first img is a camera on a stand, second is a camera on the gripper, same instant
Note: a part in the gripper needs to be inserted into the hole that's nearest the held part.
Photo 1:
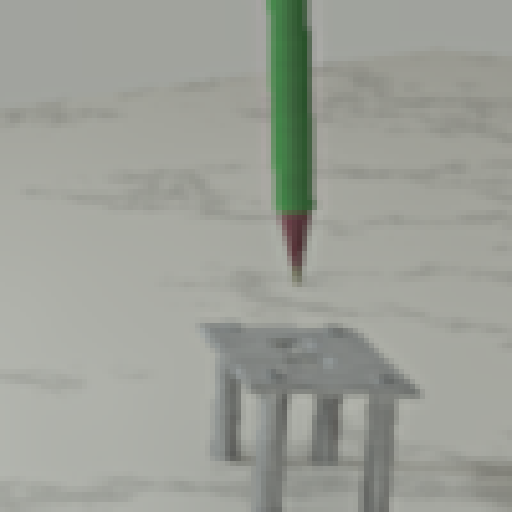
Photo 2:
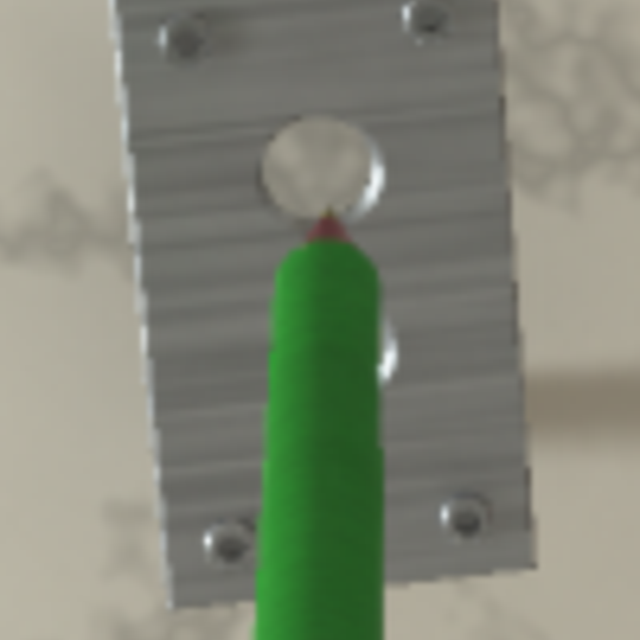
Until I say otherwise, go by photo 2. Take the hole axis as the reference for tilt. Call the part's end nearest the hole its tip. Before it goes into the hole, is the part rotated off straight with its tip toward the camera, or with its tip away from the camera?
It's rotated with its tip toward the camera.
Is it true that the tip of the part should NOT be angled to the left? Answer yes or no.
no
